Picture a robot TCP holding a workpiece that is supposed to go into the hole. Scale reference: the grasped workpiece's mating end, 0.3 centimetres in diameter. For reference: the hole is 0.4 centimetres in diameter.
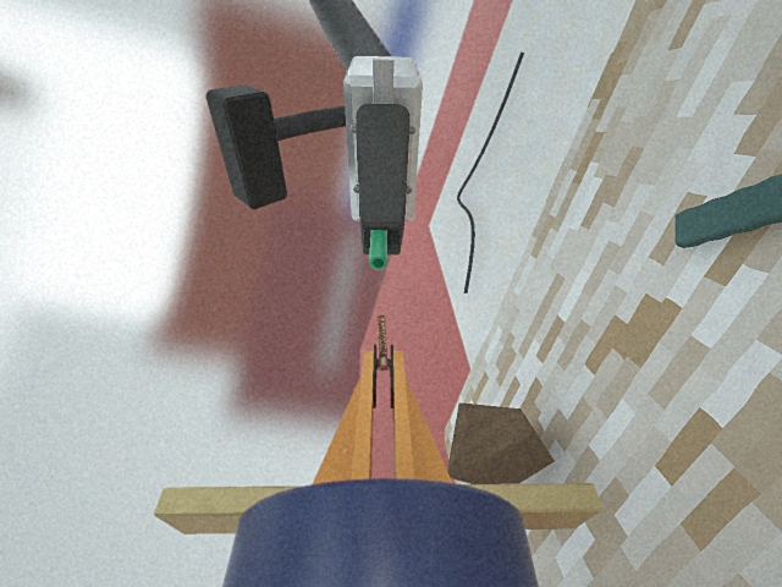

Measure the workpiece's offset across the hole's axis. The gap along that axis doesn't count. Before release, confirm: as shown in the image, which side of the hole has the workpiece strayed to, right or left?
Right
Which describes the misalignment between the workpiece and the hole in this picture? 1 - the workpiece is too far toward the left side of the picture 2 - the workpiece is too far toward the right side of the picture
2
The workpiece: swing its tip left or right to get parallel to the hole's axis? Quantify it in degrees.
3° right
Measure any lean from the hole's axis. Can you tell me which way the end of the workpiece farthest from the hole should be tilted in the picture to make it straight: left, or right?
Left
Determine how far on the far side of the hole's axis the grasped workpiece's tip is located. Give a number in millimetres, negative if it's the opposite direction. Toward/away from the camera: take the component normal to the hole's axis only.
13.4
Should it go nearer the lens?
Yes
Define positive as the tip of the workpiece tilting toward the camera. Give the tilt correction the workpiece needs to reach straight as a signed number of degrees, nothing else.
-13
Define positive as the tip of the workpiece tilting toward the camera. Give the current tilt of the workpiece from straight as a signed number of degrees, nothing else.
13
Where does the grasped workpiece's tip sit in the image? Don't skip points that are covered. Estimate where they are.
(381, 316)
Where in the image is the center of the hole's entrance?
(378, 263)
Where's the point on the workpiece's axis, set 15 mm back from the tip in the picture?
(383, 354)
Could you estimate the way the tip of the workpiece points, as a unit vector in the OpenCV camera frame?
[-0.06, -0.81, 0.59]
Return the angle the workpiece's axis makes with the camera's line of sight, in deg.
58
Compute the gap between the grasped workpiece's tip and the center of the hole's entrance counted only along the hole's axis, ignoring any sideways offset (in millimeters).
13.6
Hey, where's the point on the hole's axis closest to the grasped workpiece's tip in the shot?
(377, 287)
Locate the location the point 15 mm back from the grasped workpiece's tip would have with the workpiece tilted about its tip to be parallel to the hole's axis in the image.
(380, 348)
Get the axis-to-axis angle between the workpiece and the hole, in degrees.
13
